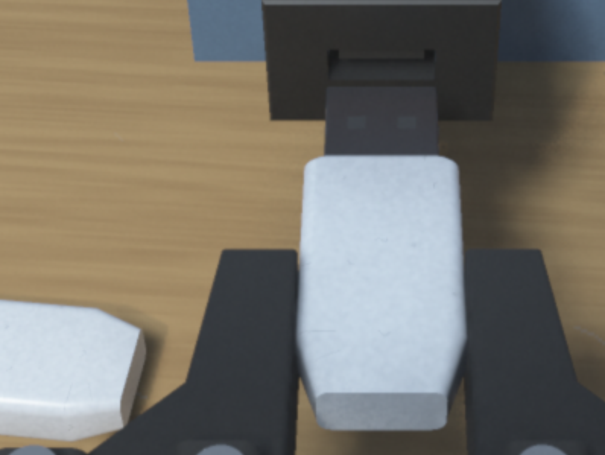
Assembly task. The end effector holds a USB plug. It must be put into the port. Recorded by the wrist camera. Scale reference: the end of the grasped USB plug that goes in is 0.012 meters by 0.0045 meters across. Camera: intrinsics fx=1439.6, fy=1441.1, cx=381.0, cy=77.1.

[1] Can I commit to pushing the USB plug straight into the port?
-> Yes. It's lined up and straight, so guide it straight in.
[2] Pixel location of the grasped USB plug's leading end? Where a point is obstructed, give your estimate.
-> (381, 100)
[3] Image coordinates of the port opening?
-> (381, 64)
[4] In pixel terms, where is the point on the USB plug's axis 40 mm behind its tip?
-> (381, 410)
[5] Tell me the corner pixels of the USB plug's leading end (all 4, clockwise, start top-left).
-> (326, 85), (436, 85), (435, 114), (327, 114)
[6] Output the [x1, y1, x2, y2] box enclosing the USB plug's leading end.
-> [326, 85, 436, 114]
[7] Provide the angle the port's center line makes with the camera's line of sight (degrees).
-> 43 deg
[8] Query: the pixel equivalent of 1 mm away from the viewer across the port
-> 6.5
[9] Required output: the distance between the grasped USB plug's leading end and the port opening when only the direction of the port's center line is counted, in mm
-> 5.7 mm
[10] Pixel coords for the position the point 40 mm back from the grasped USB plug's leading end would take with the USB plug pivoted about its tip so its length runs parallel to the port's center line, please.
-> (381, 410)
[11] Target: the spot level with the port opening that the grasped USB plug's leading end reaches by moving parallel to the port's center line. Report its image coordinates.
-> (381, 65)
